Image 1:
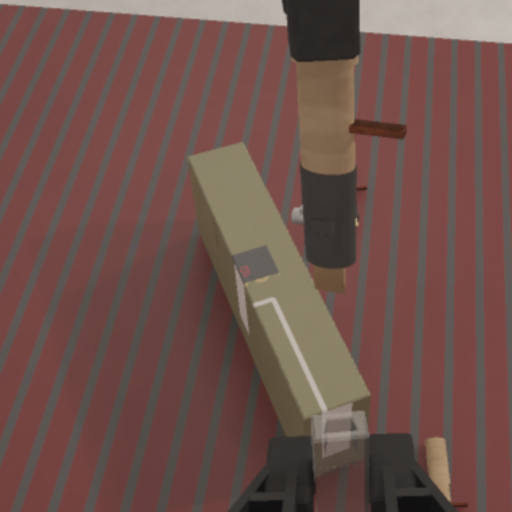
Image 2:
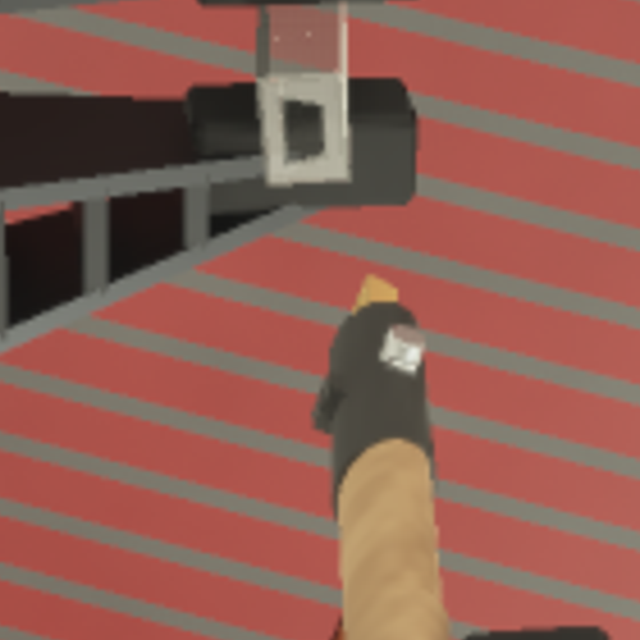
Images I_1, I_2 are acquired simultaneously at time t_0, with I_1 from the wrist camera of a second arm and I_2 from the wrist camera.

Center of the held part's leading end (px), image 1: (331,287)
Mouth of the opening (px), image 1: (339,424)
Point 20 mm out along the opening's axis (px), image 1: (337,322)
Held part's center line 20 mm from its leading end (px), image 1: (327,159)
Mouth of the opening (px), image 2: (302,132)
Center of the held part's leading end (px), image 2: (371,305)
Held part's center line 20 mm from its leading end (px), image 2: (384,498)
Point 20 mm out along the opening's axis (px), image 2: (301,288)
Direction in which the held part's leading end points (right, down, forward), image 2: [-0.06, -0.46, 0.89]
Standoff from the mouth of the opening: 23 mm
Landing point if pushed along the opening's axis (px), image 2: (366,125)
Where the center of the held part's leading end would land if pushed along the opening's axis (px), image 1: (335,404)

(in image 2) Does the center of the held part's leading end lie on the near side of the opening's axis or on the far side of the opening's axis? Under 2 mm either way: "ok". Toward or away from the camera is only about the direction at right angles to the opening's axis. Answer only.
ok

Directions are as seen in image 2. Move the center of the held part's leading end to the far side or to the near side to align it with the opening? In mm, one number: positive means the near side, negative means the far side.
0

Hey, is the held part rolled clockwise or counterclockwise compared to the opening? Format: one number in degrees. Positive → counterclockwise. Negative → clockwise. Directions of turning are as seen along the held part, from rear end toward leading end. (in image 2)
-23

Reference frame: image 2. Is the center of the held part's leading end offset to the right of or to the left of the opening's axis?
Right

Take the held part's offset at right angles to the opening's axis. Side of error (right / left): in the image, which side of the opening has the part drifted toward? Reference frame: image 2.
Right

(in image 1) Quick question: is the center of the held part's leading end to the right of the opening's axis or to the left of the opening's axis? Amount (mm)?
Left, 1 mm
